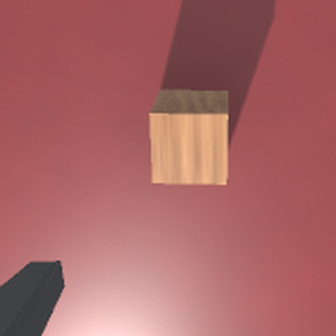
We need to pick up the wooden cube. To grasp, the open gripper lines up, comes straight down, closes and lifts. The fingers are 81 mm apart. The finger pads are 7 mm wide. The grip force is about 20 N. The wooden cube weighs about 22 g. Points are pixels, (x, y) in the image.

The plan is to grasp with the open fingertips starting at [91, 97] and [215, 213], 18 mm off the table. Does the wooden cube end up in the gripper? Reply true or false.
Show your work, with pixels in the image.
Way in: clear.
The fingers overlap it by 15 mm from their tips.
They only catch its edge, so the first finger pushes it aside.
Answer: false
